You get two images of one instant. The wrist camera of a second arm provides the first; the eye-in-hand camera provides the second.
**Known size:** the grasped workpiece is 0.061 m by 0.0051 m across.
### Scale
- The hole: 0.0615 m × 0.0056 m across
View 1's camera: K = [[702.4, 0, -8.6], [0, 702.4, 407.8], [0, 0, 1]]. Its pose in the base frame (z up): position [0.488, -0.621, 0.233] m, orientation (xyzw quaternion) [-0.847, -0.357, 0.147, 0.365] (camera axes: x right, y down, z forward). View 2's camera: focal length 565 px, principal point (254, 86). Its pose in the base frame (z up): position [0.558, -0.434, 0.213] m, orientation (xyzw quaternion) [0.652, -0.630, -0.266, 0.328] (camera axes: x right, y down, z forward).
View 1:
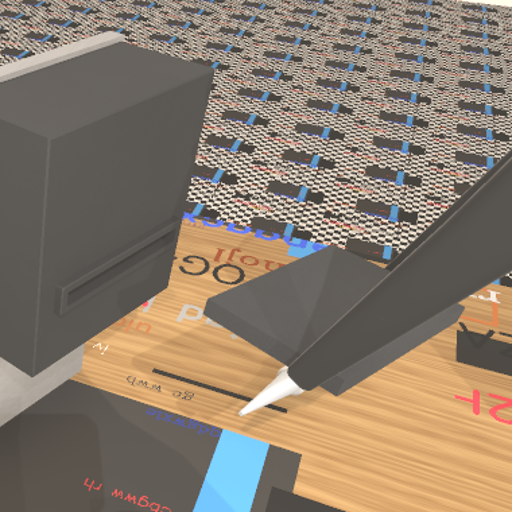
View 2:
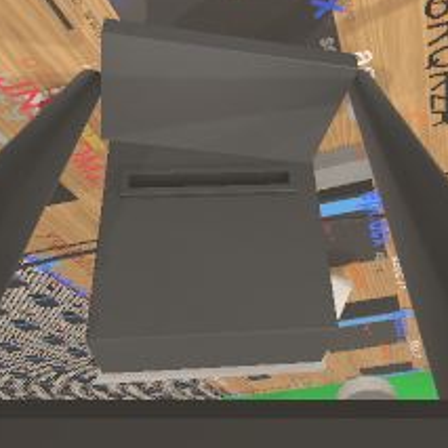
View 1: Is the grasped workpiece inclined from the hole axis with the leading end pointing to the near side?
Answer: no
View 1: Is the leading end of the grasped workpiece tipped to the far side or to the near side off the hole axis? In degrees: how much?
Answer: 6.6° to the far side
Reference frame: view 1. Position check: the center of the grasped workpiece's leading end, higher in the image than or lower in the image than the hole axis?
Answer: higher
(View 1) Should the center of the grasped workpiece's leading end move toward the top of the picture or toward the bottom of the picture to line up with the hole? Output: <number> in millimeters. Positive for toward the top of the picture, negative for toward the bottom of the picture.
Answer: -16
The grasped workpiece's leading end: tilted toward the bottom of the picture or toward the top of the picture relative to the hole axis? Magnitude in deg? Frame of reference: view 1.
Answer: 4.1° up
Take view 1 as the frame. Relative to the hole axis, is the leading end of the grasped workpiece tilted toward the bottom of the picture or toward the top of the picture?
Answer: up
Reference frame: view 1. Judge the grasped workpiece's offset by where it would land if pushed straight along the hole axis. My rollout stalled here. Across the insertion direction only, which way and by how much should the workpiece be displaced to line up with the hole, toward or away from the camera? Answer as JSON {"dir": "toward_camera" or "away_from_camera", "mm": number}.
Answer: {"dir": "away_from_camera", "mm": 10}
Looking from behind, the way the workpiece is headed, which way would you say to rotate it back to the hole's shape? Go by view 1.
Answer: Counterclockwise.
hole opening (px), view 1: (124, 264)
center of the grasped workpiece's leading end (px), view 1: (271, 276)
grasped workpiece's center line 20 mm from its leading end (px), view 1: (330, 308)
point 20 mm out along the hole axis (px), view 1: (172, 288)
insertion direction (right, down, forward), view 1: [-0.70, -0.50, 0.51]
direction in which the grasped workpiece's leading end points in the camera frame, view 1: [-0.60, -0.55, 0.58]
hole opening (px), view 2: (209, 179)
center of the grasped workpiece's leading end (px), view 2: (209, 144)
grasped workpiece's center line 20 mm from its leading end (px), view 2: (219, 102)
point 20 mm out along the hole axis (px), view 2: (209, 150)
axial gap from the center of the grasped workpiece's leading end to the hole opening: 51 mm
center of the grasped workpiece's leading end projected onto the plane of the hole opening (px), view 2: (208, 225)
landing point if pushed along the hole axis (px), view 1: (133, 215)
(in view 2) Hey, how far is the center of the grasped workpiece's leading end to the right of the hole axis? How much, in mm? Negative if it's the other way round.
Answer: 0
